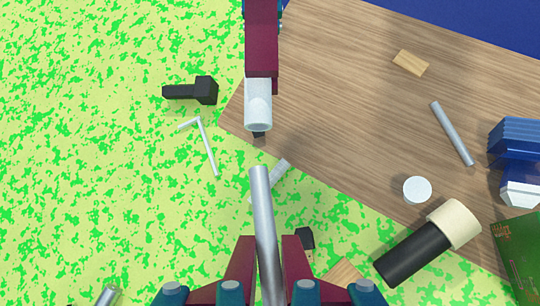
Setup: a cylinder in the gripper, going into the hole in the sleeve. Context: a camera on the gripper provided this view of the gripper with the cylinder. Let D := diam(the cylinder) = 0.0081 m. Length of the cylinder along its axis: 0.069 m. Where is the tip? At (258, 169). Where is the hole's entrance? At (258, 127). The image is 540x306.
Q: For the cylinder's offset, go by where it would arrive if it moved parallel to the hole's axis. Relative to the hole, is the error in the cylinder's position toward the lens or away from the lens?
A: Toward the lens
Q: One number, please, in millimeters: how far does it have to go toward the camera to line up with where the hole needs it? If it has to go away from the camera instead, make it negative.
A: -7.1 mm
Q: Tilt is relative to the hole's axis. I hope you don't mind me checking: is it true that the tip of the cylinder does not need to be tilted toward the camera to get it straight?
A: No
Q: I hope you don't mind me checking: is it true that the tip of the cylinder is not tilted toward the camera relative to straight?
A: Yes
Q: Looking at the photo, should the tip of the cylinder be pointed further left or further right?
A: It should be pointed further right.
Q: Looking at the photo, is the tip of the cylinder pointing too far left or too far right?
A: It's pointing too far left.
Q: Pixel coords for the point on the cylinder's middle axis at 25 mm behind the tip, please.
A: (265, 229)
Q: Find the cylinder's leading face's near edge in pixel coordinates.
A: (257, 165)
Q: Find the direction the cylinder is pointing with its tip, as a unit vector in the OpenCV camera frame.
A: [-0.12, -0.88, 0.47]
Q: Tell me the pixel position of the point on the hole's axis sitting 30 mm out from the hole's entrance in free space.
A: (258, 195)
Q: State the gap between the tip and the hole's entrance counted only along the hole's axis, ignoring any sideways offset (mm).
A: 20.7
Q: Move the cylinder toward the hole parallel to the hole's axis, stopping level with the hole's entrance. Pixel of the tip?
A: (257, 121)
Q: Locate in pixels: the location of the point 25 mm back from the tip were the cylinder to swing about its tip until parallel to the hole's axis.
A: (258, 232)
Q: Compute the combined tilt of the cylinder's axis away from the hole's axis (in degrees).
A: 14.6
